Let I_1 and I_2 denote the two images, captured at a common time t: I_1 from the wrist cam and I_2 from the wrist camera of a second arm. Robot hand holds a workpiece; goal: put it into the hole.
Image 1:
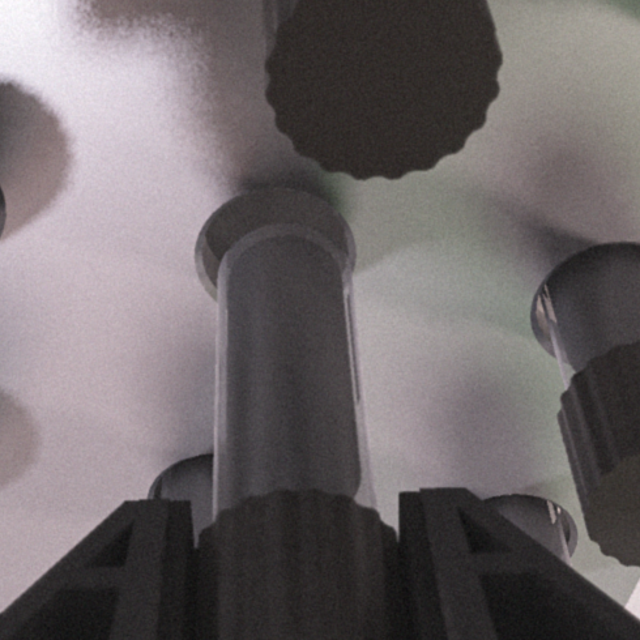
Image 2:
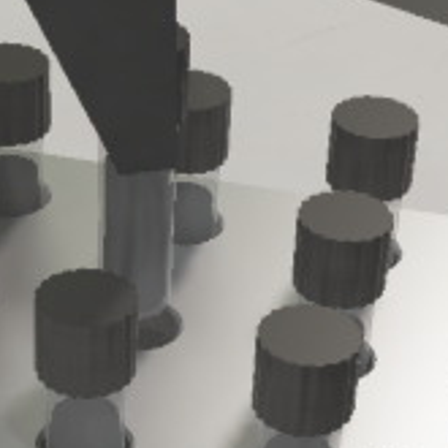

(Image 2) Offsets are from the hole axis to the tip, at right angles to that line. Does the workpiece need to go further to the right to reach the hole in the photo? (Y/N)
Y
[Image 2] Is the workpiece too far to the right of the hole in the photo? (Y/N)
N
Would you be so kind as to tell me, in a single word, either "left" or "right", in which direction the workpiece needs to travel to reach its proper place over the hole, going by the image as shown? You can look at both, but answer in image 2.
right
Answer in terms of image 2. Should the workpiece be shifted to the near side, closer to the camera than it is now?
Yes
